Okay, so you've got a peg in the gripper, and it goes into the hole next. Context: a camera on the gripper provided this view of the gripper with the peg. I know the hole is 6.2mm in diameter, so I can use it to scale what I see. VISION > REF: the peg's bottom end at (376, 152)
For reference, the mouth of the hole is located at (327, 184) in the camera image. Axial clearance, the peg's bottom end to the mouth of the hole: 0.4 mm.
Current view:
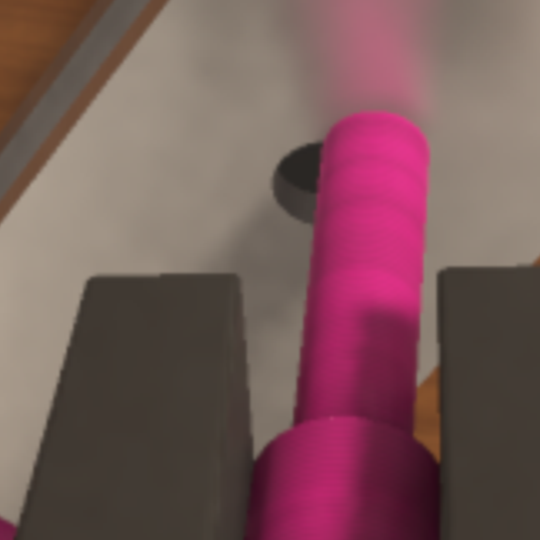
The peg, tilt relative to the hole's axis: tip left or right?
Right
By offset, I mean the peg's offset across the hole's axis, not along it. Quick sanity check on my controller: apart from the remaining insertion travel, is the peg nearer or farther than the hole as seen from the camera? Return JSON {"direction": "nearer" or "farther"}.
{"direction": "nearer"}
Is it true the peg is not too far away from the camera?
Yes
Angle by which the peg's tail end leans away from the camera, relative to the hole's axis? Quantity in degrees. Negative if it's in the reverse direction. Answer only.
+1
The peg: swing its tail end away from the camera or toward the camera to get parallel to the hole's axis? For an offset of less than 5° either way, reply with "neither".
neither
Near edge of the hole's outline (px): (326, 141)
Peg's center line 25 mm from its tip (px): (347, 494)
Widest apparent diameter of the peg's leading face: 107 px
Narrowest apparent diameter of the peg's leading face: 81 px
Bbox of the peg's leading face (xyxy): [322, 111, 429, 192]
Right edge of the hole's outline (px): (382, 183)
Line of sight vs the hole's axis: 40°
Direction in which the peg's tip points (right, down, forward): [0.04, -0.62, 0.79]
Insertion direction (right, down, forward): [-0.03, -0.60, 0.80]
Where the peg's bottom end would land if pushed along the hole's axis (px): (376, 148)
